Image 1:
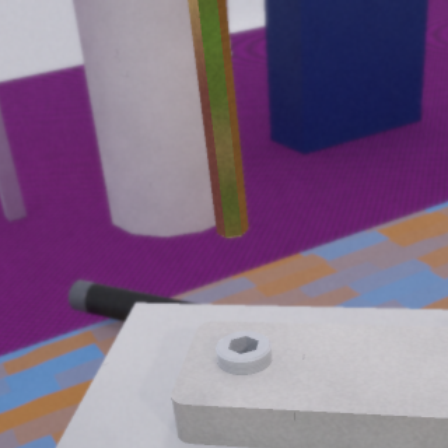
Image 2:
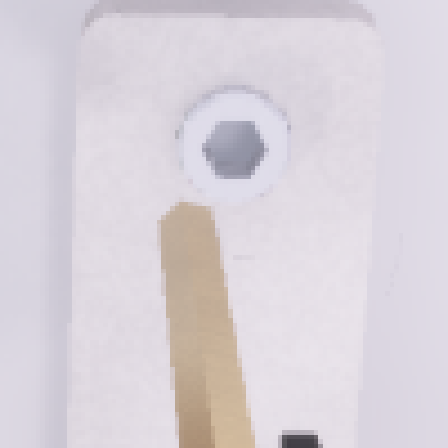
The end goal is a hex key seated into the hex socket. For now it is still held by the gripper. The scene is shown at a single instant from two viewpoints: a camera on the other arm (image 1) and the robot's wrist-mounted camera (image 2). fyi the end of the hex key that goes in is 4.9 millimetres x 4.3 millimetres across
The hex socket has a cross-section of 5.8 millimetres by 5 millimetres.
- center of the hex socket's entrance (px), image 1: (243, 344)
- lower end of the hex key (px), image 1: (232, 232)
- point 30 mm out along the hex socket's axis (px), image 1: (229, 181)
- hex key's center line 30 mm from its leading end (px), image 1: (209, 22)
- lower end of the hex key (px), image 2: (188, 229)
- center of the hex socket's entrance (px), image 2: (234, 149)
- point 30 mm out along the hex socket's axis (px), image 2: (238, 247)
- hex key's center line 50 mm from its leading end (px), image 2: (216, 429)
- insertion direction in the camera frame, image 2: [0.10, -0.40, 0.91]
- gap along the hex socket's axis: 23.2 mm
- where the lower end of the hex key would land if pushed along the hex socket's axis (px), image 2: (189, 155)
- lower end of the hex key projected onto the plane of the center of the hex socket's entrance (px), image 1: (243, 357)
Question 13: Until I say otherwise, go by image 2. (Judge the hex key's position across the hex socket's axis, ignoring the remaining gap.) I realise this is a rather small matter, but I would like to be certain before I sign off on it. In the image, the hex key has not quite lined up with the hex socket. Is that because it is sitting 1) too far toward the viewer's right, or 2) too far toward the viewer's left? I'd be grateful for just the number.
2
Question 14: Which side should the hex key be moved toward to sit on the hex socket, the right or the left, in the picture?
right
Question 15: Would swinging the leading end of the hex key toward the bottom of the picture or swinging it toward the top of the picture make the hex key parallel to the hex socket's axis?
up
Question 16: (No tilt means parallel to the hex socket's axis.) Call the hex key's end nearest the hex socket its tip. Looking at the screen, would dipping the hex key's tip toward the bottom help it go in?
No
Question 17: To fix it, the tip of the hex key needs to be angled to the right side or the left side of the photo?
It needs to be angled to the right side.
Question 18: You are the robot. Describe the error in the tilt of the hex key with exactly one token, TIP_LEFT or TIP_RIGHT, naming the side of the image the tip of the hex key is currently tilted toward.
TIP_LEFT
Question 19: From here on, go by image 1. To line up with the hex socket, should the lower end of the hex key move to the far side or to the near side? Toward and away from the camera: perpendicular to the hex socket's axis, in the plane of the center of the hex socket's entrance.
far side
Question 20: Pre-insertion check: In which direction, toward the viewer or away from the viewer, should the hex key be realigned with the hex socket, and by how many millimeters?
Away from the viewer, 3.9 mm
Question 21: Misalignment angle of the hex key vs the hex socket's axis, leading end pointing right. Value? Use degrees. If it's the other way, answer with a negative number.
2
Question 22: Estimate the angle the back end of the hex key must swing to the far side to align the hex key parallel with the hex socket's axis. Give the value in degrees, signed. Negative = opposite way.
-3
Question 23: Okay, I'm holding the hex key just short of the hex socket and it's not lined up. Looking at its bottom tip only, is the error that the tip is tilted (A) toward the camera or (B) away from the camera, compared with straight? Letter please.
A
